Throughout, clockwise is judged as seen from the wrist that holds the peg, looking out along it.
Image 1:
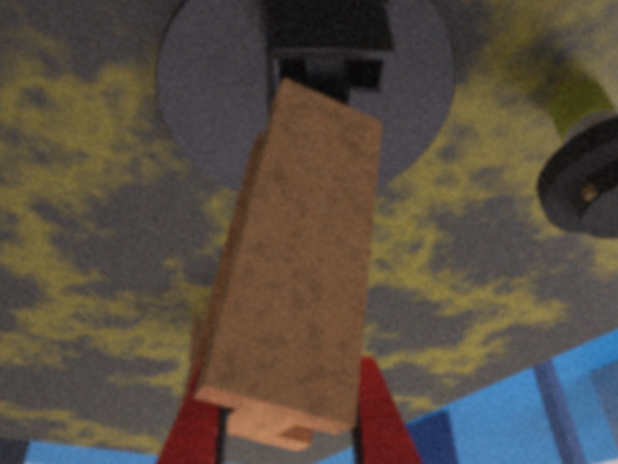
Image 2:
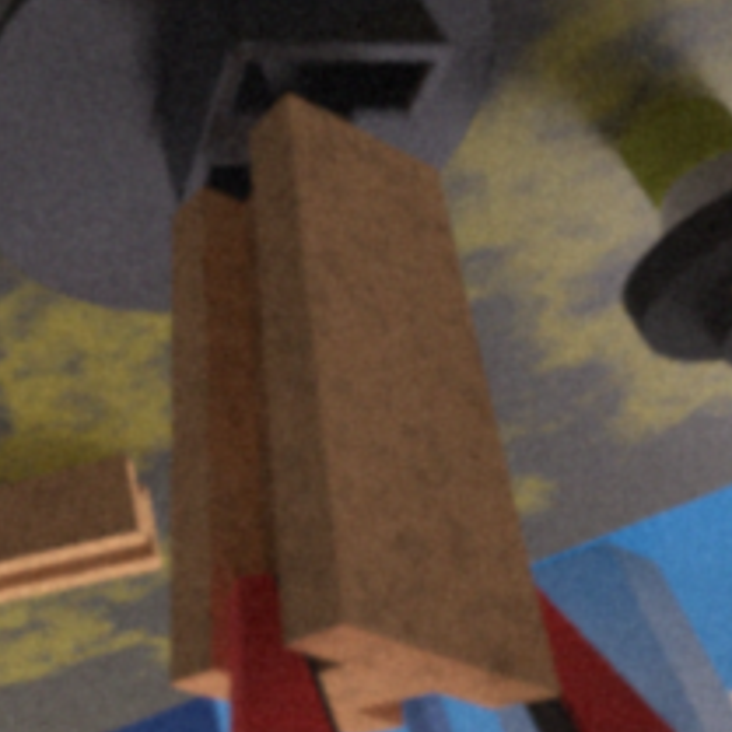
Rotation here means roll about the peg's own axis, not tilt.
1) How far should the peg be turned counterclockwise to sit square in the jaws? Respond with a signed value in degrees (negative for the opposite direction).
21
